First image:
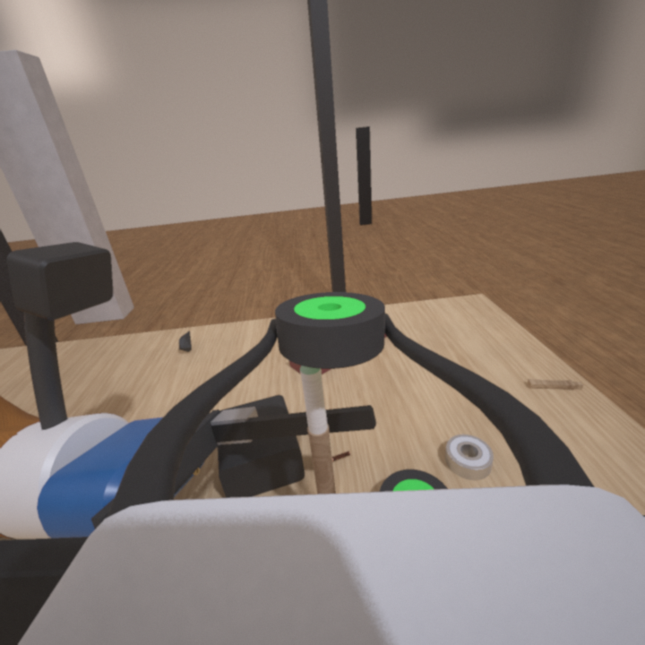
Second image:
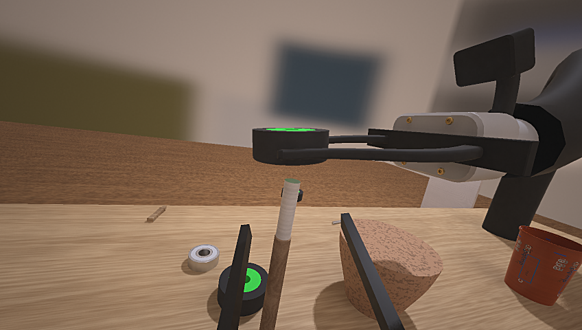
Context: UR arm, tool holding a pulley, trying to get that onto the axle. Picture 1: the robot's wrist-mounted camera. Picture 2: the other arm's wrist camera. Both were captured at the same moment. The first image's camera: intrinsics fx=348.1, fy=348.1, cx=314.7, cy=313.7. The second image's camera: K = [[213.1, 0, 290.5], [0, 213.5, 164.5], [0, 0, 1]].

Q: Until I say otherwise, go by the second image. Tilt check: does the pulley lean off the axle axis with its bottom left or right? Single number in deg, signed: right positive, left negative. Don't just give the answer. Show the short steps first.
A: Bottom at [290, 157]
10 mm back along its center line: [290, 142]
If it were straight, that would be at [292, 142]
The difference has a component of 2.4 px left
At about 1.59 px/mm, that's 2.4 / 1.59 = 1.5 mm
Its rear end leans asin(1.5 / 10) = 9° that way, so its bottom points right
Answer: 9
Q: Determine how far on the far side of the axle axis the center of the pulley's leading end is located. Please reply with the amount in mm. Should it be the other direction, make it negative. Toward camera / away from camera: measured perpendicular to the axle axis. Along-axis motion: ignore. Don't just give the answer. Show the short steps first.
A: The second image: bottom at [290, 157], axle at [292, 180]
The first image: bottom at [331, 344], axle at [310, 368]
Let g be the gap along the axis, d the offset away from the second image's camera, and s the offset to the right in the second image
s ≈ -3.8 mm
In the second image it looks 14.1 mm out along the axis: 0.96 g + 0.29 d = 14.1
In the first image it looks 10.7 mm across the axis (right is positive): 0.92 d - 0.4 s = 10.7
Solving: g = 11.7 mm, d = 10.0 mm
Answer: 10.0
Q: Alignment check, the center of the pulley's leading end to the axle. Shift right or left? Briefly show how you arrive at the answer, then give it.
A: Bottom at [290, 157], axle at [292, 180]
Gap along the axis ≈ 11.7 mm
Pushed straight on, it lands at [287, 175]
Its miss has a component of 6.1 px left
Scale that way ≈ 1.6 px/mm
Offset = 6.1 / 1.6 = 3.8 mm
Answer: right
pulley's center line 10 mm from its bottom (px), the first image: [330, 323]
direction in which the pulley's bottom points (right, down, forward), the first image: [0.05, 0.94, 0.33]
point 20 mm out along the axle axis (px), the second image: [298, 148]
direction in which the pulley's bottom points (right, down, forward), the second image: [-0.01, 0.98, 0.21]
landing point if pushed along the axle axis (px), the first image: [333, 365]
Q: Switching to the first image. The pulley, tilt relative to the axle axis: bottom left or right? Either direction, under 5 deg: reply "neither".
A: neither
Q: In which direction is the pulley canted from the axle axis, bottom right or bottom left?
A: left
